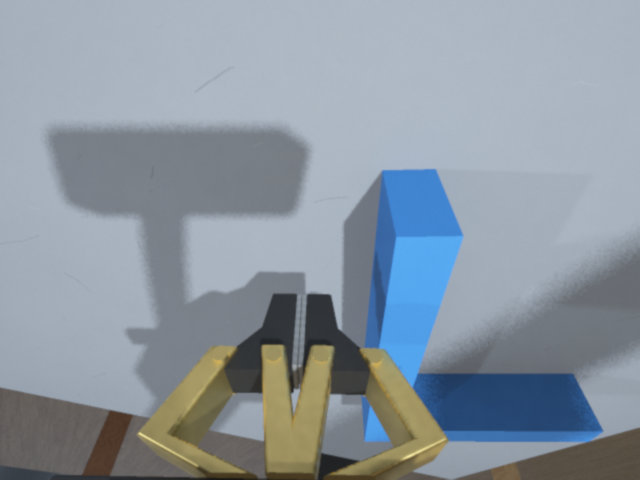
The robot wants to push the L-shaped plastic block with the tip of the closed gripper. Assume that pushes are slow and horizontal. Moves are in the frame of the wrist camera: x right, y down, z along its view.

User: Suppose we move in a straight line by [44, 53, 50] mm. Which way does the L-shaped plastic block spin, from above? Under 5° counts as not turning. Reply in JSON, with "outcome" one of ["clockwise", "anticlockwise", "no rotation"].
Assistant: {"outcome": "no rotation"}
